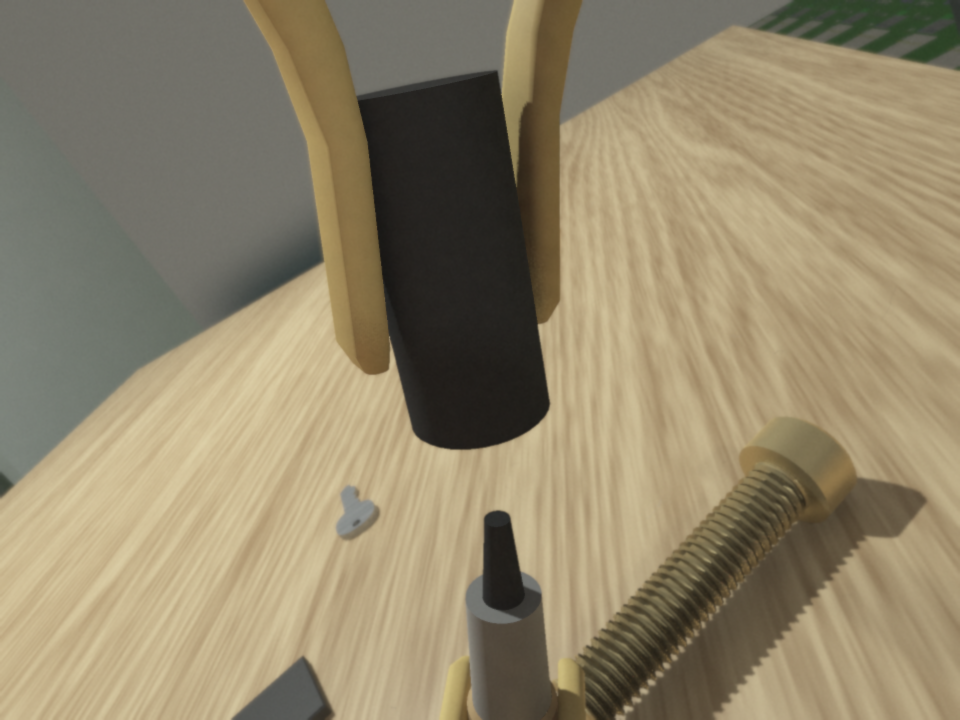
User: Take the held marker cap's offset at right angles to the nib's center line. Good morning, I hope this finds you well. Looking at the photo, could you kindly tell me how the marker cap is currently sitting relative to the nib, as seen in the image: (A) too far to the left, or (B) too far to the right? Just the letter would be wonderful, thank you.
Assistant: A
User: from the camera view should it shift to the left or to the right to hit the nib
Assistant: to the right
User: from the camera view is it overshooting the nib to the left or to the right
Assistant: to the left
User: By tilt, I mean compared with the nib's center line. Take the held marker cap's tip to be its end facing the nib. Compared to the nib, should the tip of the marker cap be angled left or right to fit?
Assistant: Left.
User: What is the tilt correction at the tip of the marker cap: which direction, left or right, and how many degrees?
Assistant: Left, 6°
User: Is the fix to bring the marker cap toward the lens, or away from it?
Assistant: Toward the lens, 2.4 mm.
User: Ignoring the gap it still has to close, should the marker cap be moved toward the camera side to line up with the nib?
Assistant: Yes
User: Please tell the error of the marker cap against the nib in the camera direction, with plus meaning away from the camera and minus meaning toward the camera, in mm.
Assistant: +2.4 mm
